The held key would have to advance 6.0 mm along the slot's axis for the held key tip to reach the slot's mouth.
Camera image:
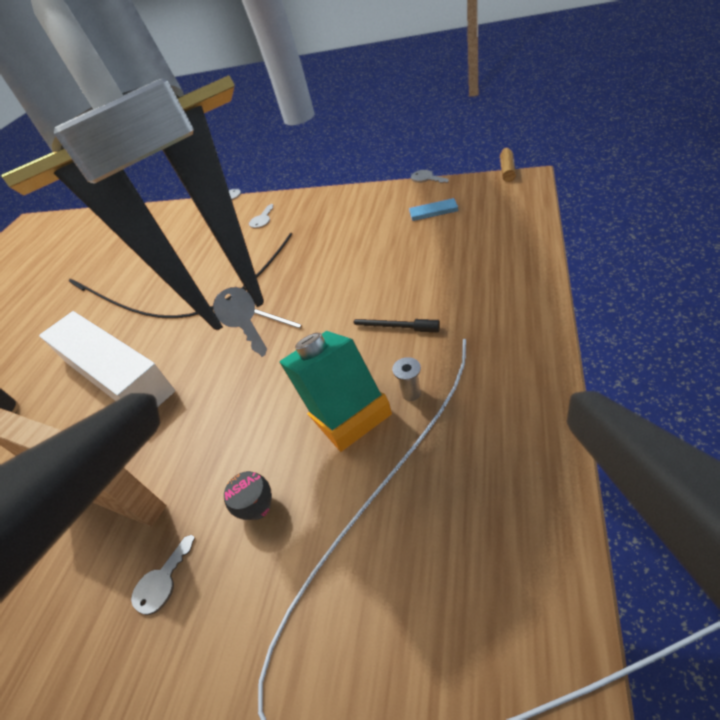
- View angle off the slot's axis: 73 deg
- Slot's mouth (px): x=307, y=340
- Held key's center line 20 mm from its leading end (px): x=247, y=329
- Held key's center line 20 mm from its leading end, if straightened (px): x=246, y=328
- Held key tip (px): x=263, y=355
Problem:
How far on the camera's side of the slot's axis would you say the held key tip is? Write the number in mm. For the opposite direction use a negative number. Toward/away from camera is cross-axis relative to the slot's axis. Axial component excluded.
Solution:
2.0
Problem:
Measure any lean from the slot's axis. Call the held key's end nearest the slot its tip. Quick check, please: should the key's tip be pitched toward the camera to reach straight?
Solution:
Yes
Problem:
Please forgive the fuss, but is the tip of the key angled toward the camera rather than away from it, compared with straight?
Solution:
No
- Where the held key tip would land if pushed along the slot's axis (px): x=268, y=363
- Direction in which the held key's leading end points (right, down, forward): [0.38, 0.80, 0.47]
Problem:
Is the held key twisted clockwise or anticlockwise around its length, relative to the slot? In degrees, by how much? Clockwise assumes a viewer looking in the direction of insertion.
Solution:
Hard to tell from this view: somewhere between 16 deg clockwise and 17 deg anticlockwise. I'd look again from closer, or from another side.
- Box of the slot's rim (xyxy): [301, 336, 314, 344]
